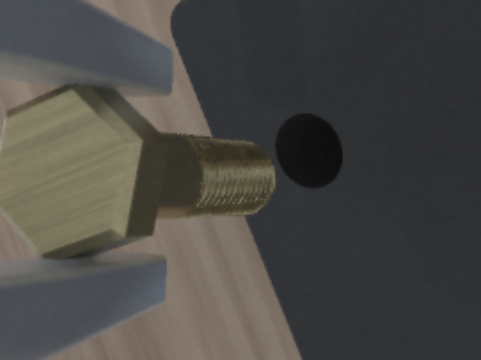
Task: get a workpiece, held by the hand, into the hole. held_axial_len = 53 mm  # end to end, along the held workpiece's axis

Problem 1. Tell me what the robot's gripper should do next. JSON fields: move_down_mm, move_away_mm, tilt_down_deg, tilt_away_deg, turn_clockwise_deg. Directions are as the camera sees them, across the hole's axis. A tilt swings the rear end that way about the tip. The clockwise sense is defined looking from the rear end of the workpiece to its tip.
{"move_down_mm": -0.1, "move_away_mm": -1.7, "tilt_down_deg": 9, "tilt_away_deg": 16, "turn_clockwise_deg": 0}
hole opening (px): (308, 151)
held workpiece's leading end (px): (241, 178)
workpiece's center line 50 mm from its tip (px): (71, 172)
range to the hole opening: 17.6 cm
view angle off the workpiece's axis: 22.8 degrees
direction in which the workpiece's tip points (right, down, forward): [0.51, 0.07, 0.86]
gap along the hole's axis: 17 mm
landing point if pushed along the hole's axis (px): (300, 154)
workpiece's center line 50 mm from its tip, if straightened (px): (7, 270)
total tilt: 18.6 degrees
